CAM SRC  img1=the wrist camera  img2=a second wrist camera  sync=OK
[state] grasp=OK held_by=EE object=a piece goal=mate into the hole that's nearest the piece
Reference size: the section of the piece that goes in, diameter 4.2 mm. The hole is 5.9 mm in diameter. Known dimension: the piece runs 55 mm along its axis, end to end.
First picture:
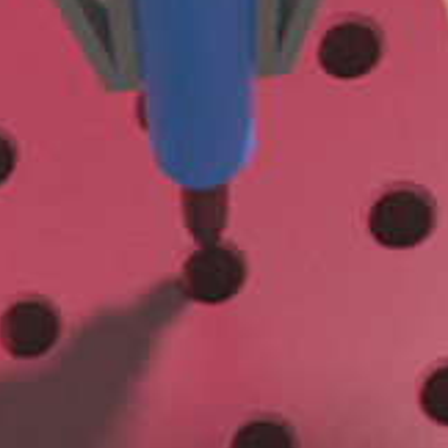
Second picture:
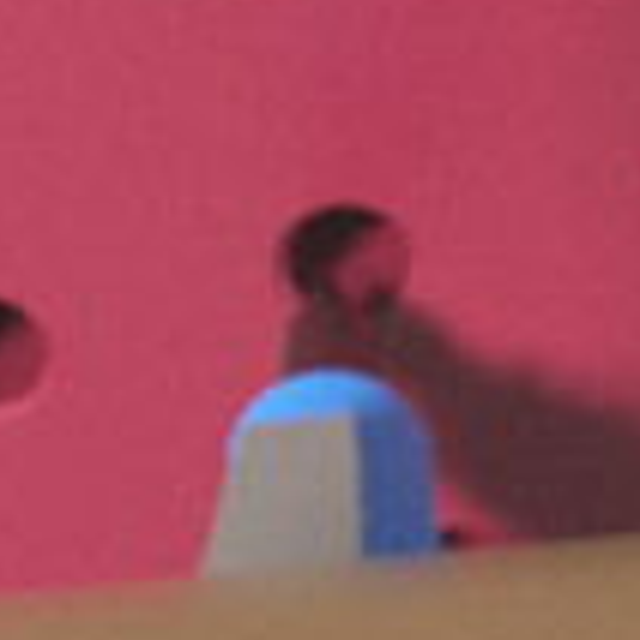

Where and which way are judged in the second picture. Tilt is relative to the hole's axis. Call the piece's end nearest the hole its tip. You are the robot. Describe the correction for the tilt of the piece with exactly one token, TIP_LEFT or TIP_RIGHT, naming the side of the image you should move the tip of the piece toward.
TIP_RIGHT
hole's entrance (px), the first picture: (211, 271)
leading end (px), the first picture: (208, 254)
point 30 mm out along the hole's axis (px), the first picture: (183, 19)
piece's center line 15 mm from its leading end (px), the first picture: (202, 153)
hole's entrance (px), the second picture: (347, 268)
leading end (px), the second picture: (326, 284)
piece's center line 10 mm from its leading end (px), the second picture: (328, 384)
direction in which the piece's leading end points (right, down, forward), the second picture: [-0.02, -0.31, 0.95]
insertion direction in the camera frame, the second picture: [0.04, -0.35, 0.94]
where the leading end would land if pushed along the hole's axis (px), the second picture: (327, 272)
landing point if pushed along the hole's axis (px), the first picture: (209, 262)
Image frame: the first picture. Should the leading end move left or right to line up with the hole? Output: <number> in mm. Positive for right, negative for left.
0.1
